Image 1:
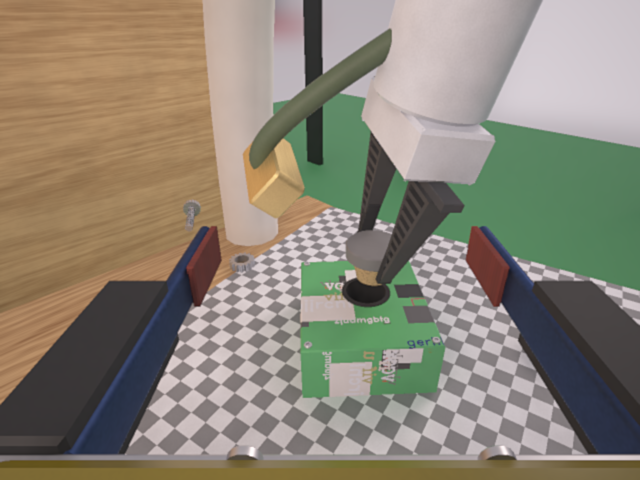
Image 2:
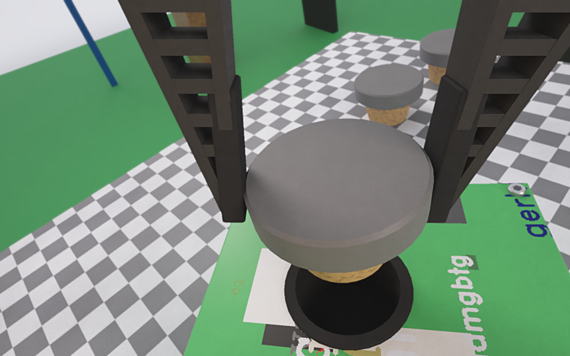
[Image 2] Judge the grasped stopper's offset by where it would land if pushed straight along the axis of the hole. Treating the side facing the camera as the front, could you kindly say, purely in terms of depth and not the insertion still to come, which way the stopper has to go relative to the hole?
Toward the front
